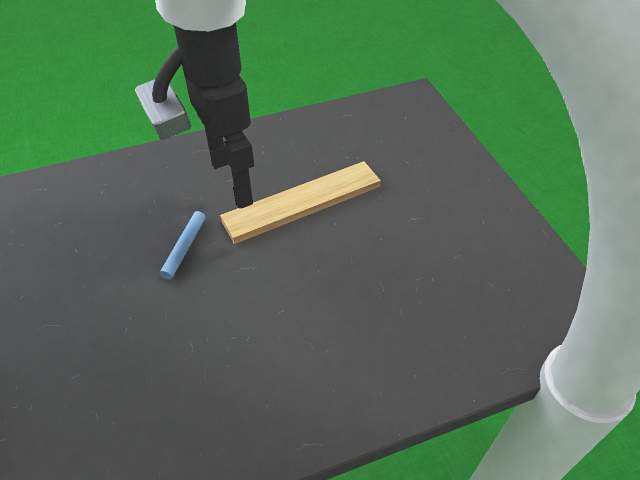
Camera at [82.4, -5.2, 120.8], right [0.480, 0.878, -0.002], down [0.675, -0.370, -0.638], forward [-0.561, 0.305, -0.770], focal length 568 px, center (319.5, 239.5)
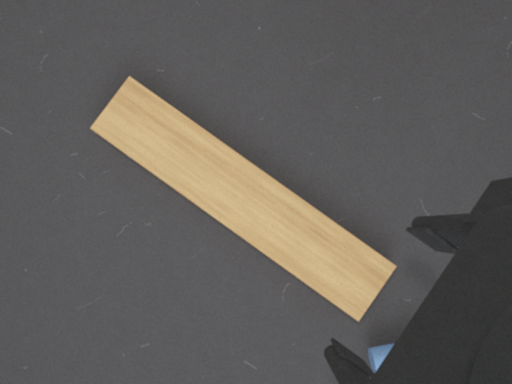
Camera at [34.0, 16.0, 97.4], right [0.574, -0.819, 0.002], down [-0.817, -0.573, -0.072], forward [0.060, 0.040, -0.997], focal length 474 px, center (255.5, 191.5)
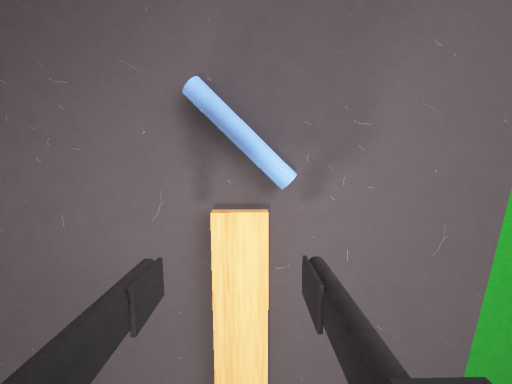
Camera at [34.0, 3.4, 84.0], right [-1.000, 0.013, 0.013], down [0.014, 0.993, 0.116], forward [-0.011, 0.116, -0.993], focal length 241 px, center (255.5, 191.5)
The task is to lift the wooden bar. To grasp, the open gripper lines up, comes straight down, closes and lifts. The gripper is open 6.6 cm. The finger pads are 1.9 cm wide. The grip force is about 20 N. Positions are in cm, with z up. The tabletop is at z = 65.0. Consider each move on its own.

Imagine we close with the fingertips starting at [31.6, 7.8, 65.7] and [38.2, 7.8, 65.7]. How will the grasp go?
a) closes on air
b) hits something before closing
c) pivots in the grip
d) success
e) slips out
d

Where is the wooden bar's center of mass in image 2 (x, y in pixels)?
[242, 197]

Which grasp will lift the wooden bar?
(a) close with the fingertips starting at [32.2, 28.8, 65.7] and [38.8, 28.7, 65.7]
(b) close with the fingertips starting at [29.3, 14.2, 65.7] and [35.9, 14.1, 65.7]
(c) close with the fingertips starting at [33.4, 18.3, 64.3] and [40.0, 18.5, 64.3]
(a)

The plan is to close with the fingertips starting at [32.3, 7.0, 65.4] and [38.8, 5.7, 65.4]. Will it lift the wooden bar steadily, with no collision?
No

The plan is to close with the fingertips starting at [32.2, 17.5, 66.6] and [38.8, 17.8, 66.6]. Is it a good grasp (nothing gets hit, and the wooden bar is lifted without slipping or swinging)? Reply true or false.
false

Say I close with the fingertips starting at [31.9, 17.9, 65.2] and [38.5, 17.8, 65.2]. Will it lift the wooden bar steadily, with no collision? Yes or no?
Yes

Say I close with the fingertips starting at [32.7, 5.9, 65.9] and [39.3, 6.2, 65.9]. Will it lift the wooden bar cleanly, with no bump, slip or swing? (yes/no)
no
